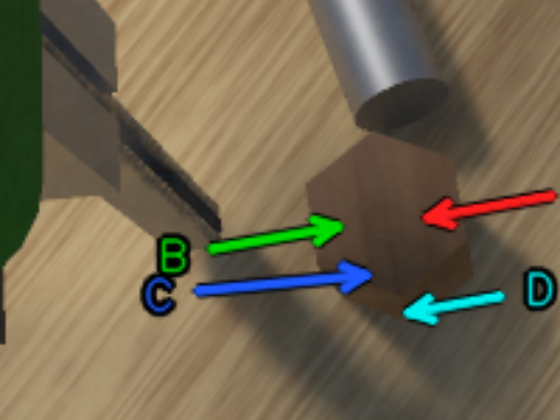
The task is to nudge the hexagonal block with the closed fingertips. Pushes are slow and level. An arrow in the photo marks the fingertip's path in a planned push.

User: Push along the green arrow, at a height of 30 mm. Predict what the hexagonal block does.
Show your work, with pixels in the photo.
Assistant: The push goes from (211, 249) to (337, 227).
In the photo, it goes mostly right.
The center of mass is at (394, 232). Projected to the push's height, it's at (388, 218).
The push's line passes through the center of mass.
Pushing right, through the center of mass, slides it with almost no turn.
Answer: It slides along with almost no turn.
